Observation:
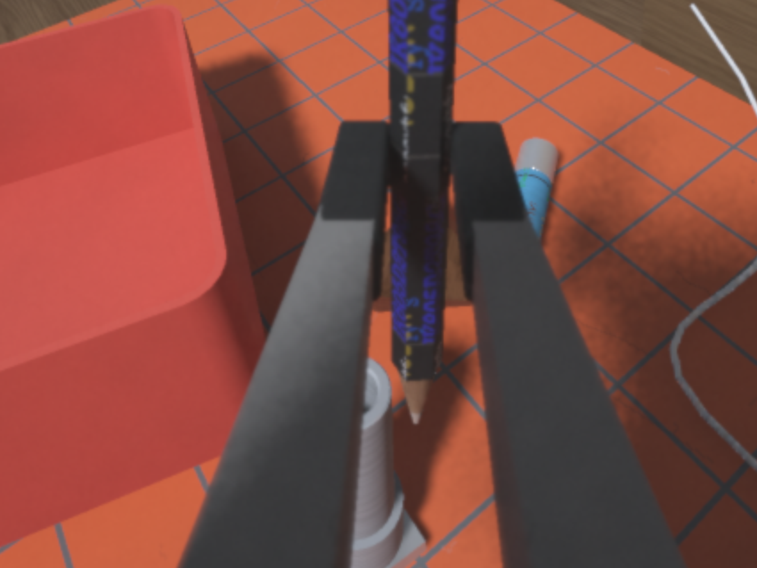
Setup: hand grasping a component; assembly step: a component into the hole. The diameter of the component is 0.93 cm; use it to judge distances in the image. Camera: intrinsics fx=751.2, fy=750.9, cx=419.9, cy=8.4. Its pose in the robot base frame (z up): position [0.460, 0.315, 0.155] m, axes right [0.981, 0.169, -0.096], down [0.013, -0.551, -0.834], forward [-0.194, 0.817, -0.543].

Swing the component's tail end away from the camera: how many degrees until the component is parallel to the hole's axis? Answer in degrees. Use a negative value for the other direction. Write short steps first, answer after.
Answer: If it were straight, the component would be seen about 32° from end-on
It's seen about 31° from end-on
Its tail end leans 32 - 31 = 1° closer to the camera, so its leading end points farther from the camera
Answer: 1
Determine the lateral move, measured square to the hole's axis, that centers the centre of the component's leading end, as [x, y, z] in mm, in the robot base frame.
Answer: [-15.3, 7.3, 0.7]
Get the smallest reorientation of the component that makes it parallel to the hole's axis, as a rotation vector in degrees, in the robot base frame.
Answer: [-1, -1, 0]
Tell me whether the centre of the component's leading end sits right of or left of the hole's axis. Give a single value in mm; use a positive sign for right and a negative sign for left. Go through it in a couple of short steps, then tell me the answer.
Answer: Leading end at (416, 421), hole at (349, 390)
Gap along the axis ≈ 5.0 mm
Pushed straight in, it lands at (416, 436)
Its miss has a component of 64.7 px right
Scale that way ≈ 4.97 px/mm
Offset = 64.7 / 4.97 = 13.0 mm
Answer: 13.0
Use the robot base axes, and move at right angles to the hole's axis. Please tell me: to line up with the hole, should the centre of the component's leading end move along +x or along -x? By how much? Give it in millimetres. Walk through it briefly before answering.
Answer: Move right ≈ -13.0 mm, along [0.96, 0.25, -0.10]
Move farther from the camera ≈ 10.9 mm, along [-0.25, 0.97, -0.06]
x: -13.0 × 0.96 + 10.9 × -0.25 = -15.2 mm
Answer: 15.2 mm -x
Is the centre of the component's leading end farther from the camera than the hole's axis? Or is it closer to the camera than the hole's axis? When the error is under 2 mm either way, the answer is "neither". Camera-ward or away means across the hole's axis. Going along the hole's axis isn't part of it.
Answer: Closer
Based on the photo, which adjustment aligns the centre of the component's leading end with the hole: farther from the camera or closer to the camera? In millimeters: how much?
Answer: 10.9 mm farther
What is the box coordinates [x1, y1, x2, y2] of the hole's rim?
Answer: [321, 365, 377, 417]
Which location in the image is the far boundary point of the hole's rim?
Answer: (349, 365)
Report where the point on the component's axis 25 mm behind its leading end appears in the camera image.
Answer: (417, 337)
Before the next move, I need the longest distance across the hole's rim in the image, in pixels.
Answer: 57
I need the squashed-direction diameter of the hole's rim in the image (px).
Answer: 50
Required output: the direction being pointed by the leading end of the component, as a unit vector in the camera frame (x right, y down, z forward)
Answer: [-0.01, 0.87, 0.50]
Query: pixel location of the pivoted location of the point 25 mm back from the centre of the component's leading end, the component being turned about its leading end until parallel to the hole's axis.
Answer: (415, 335)
